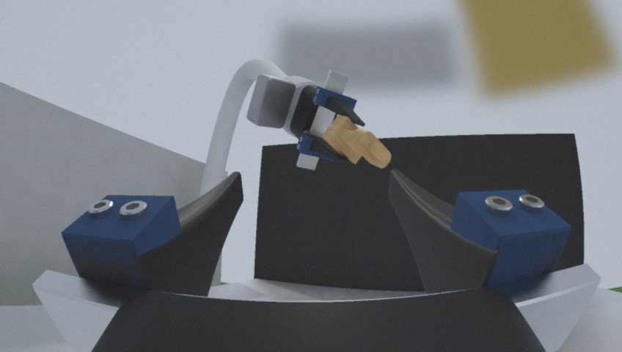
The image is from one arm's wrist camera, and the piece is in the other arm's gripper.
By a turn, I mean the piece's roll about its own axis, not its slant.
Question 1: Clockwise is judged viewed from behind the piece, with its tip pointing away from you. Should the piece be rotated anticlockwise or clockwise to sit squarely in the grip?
clockwise

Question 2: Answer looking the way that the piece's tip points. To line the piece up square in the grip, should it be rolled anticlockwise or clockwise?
clockwise

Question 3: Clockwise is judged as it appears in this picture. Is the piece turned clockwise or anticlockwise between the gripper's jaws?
clockwise
